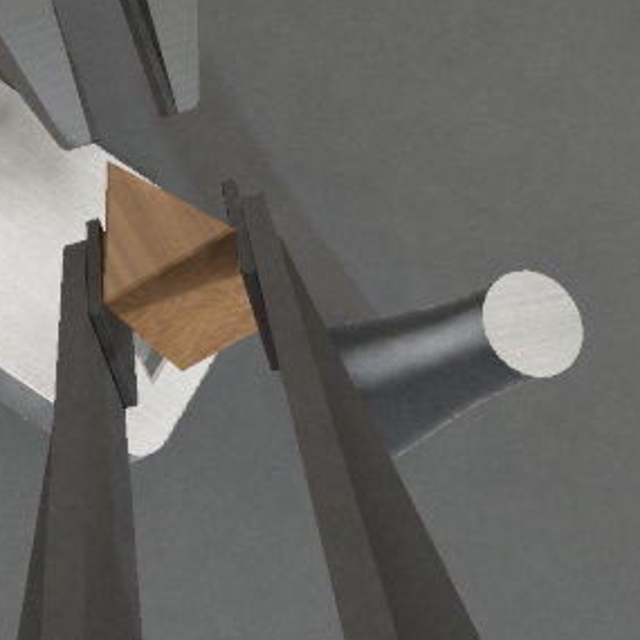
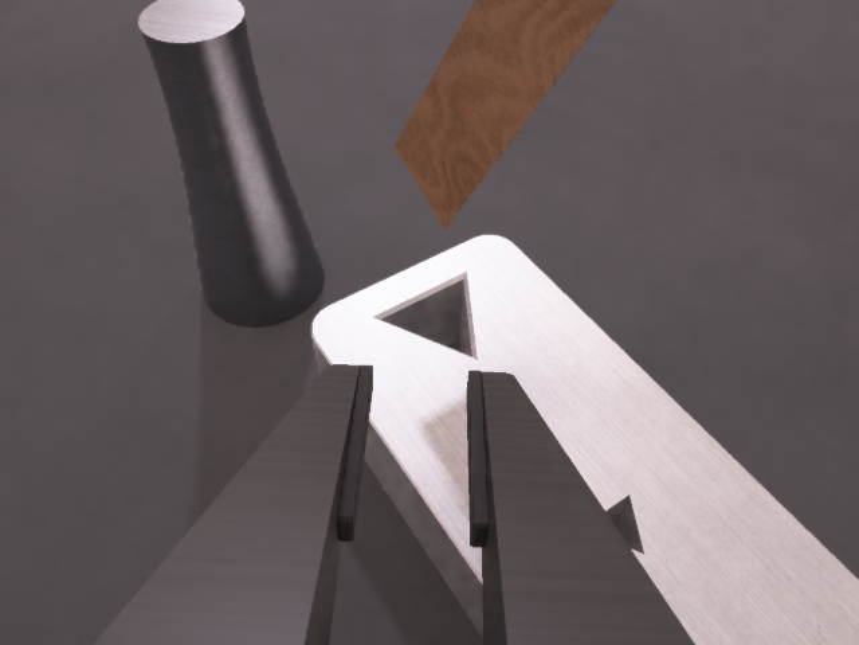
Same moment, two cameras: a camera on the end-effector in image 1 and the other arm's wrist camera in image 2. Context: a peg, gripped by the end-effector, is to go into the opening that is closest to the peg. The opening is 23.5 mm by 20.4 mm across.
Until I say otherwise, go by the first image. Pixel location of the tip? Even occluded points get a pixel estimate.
[213, 320]
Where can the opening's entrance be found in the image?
[153, 317]
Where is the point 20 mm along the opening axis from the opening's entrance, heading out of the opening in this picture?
[180, 295]
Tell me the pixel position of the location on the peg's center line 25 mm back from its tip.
[198, 299]
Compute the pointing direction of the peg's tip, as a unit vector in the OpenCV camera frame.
[0.25, 0.23, 0.94]
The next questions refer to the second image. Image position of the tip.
[441, 184]
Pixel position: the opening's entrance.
[438, 314]
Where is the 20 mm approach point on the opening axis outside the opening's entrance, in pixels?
[440, 253]
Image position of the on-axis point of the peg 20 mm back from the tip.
[489, 113]
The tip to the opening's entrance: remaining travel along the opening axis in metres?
0.0314 m
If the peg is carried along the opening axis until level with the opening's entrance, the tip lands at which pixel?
[439, 287]
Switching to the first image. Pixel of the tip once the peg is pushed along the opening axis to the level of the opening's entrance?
[168, 351]
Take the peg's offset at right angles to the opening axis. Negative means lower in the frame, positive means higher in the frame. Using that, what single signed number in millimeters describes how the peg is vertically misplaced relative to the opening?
-7.7 mm
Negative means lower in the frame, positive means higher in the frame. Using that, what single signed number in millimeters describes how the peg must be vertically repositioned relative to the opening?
+7.7 mm
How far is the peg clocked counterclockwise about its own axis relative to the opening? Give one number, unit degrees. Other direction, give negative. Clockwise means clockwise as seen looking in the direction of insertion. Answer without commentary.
-30
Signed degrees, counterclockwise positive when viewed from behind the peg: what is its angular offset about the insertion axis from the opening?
-30
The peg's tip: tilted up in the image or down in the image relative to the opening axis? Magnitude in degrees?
4° up
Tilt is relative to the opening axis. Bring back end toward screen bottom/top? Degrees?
Toward screen top, 4°
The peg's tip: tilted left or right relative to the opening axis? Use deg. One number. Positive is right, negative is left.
25
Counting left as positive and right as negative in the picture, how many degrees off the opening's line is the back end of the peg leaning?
25°
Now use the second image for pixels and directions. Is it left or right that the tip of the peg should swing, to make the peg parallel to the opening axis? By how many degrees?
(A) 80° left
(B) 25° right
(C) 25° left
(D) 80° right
B
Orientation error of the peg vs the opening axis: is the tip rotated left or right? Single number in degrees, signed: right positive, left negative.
-25
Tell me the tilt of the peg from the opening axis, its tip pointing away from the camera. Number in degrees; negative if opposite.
6
